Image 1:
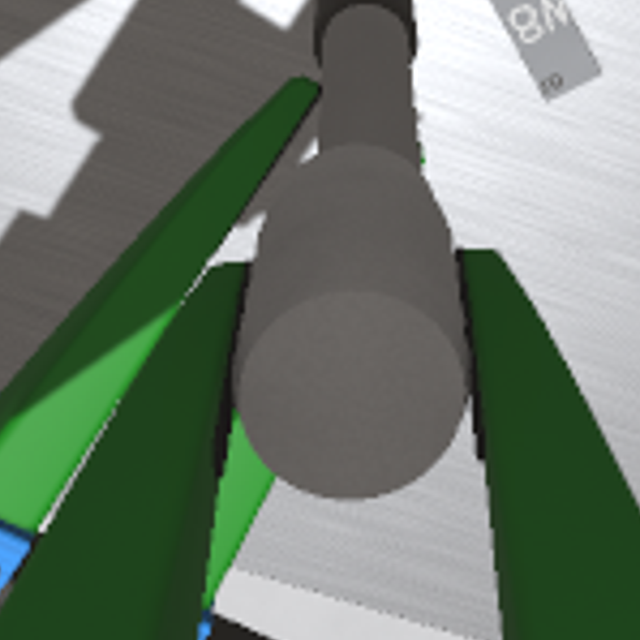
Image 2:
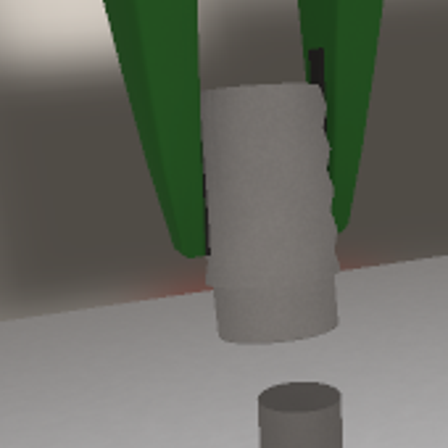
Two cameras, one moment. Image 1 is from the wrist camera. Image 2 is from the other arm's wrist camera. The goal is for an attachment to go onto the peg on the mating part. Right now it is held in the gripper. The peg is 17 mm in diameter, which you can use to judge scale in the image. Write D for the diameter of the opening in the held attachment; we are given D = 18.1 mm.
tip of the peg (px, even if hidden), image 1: [369, 198]
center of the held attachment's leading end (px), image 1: [355, 223]
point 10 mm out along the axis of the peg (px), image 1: [370, 231]
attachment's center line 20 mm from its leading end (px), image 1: [354, 286]
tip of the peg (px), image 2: [299, 396]
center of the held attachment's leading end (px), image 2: [279, 329]
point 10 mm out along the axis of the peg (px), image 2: [298, 349]
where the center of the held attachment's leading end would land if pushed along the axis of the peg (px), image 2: [281, 393]
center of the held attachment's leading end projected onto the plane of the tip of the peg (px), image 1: [355, 178]
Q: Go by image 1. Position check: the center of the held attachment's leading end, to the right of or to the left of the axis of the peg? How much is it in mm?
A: 2.2 mm left
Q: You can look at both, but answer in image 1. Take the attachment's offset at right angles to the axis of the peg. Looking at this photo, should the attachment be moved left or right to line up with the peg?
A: It should be moved right.
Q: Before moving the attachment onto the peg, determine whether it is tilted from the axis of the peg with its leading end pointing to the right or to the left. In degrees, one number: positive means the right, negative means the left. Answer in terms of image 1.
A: +1
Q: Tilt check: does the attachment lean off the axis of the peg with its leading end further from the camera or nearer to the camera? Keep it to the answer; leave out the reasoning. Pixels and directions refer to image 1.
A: further
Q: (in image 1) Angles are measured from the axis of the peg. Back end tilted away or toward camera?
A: toward
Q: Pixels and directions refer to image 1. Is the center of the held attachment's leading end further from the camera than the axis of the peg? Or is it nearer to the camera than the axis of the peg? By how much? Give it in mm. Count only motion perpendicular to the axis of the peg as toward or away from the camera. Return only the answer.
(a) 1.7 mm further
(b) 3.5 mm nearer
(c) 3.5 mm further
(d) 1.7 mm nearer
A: b
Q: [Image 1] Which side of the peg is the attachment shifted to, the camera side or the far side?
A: The camera side, 3.5 mm.
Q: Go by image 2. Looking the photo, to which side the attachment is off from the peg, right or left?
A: Left
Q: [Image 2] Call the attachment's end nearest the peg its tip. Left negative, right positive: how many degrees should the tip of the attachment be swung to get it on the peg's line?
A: -4°
